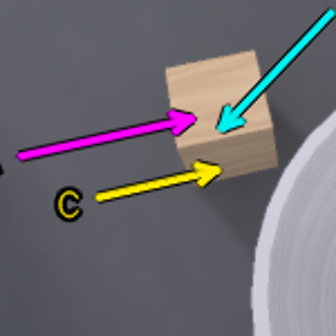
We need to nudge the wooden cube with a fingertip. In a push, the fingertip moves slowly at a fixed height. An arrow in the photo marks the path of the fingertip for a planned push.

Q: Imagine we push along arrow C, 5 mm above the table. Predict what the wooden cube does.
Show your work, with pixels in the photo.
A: The push goes from (98, 197) to (216, 170).
In the photo, it goes mostly right.
The center of mass is at (223, 118). Projected to the push's height, it's at (227, 132).
The push's line passes below the center of mass.
Pushing right, below the center of mass, turns it counterclockwise.
Answer: It slides, and turns counterclockwise by about 60° (seen from above).
